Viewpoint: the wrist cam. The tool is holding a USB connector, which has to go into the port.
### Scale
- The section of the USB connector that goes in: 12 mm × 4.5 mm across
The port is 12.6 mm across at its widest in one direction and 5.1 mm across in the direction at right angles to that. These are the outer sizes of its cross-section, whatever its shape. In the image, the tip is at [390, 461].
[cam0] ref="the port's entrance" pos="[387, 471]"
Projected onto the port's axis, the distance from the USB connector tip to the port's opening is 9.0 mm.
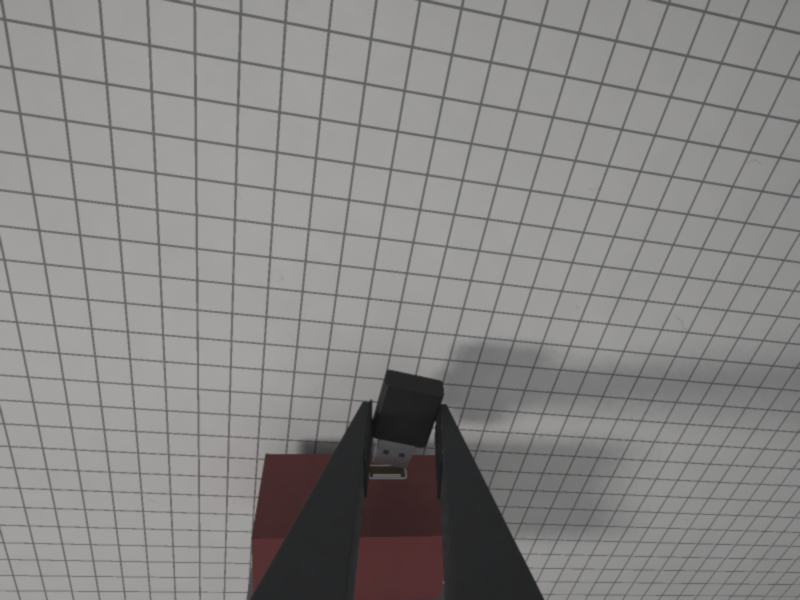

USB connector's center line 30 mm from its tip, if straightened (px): [400, 390]
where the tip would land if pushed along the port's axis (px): [387, 479]
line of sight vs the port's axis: 43°
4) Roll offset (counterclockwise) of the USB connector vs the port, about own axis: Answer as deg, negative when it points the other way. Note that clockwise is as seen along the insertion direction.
-7
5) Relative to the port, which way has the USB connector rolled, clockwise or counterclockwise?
clockwise
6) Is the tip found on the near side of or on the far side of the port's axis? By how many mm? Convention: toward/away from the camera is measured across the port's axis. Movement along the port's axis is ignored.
near side, 3.5 mm
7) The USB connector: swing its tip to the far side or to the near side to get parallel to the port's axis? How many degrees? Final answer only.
far side, 1°
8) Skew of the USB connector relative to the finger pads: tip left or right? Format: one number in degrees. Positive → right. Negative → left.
-12
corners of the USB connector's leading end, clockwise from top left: [373, 452], [407, 459], [407, 469], [372, 462]
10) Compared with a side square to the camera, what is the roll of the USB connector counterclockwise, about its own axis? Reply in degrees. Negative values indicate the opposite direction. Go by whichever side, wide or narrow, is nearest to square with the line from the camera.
11
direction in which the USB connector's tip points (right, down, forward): [-0.23, 0.86, 0.46]
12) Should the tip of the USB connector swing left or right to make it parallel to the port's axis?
right
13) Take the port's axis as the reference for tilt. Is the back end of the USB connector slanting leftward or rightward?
It slants rightward.
